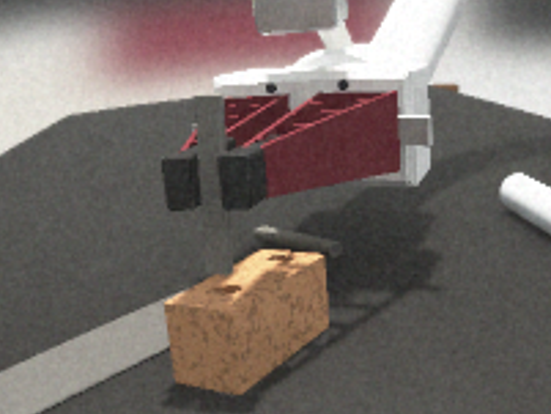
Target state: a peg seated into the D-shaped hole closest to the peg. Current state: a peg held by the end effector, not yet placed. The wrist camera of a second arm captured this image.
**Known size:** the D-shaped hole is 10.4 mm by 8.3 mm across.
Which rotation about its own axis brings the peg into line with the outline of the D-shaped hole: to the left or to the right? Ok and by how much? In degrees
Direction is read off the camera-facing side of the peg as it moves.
Can't tell exactly from this view: probably between 22 deg left and 24 deg right. A closer look or another angle would help.
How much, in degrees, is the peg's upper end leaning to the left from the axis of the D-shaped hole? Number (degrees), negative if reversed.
-2
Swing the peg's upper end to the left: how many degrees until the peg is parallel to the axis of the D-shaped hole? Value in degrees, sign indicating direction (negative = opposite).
2
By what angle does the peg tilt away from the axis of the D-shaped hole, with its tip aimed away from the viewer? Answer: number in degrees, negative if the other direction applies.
2
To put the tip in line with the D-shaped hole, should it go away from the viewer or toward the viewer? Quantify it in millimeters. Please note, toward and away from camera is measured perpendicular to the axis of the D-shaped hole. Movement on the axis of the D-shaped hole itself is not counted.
Can't tell exactly from this view: somewhere between 0.0 mm and 13.0 mm away. A closer look or another angle would help.
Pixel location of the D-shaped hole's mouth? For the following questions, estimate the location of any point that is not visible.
(228, 288)
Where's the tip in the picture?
(220, 271)
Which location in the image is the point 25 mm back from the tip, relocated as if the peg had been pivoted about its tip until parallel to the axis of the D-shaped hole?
(212, 201)
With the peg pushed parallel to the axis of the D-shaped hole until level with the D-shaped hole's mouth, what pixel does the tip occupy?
(222, 293)
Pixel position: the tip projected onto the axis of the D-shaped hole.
(225, 267)
